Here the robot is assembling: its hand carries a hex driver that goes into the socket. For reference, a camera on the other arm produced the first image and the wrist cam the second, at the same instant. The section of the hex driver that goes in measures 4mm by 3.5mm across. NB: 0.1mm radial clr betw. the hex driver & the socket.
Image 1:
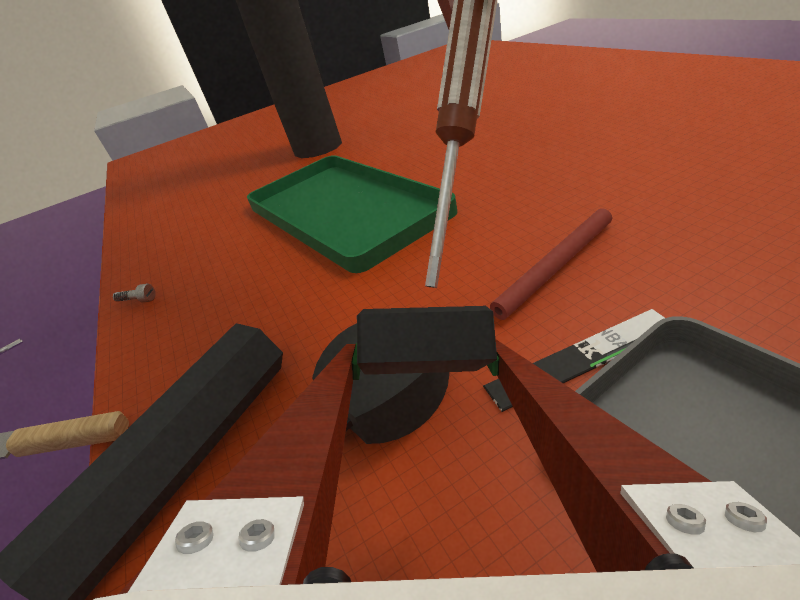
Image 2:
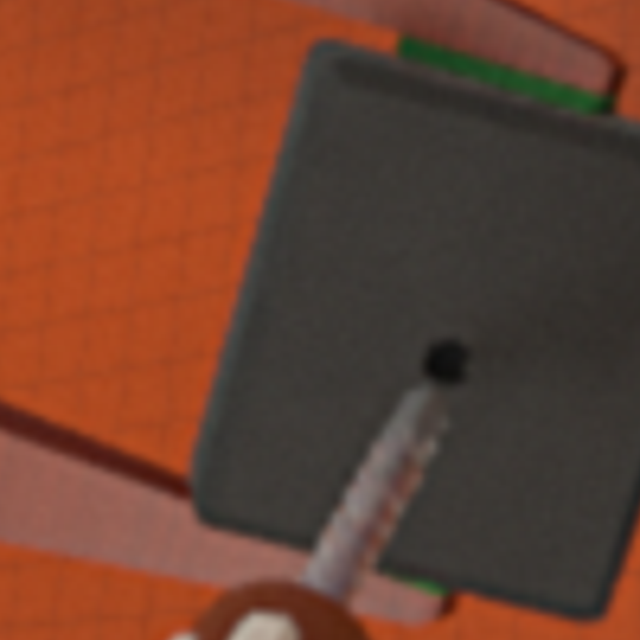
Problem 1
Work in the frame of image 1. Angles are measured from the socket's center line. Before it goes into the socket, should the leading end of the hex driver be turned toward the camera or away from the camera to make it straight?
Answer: toward

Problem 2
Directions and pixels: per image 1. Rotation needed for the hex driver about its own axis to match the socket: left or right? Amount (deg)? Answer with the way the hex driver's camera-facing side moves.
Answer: Can't tell exactly from this view: probably between 6° left and 25° right. I'd look again from closer, or from another side.

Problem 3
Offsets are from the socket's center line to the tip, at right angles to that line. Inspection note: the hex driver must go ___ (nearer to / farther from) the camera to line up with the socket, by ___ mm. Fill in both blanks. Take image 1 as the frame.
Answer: Farther from, 2 mm

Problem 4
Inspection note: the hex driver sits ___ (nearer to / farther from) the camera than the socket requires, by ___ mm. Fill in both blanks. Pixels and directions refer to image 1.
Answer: Nearer to, 2 mm

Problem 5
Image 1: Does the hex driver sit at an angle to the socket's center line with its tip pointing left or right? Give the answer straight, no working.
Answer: Left

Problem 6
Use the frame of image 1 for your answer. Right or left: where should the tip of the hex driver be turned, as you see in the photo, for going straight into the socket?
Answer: right

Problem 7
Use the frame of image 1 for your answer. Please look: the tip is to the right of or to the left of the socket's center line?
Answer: Right

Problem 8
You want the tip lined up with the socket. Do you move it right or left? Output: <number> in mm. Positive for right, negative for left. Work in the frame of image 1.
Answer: -2
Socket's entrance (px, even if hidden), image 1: (425, 317)
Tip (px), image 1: (431, 287)
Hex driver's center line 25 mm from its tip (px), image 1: (442, 211)
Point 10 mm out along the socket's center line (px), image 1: (424, 288)
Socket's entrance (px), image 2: (448, 363)
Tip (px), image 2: (426, 408)
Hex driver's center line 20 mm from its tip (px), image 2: (377, 499)
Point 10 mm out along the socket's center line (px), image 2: (462, 390)
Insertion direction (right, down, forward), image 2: [0.04, -0.32, 0.95]
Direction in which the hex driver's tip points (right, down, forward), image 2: [0.31, -0.42, 0.86]
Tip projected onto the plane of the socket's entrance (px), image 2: (414, 381)
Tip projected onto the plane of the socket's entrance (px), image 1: (432, 316)
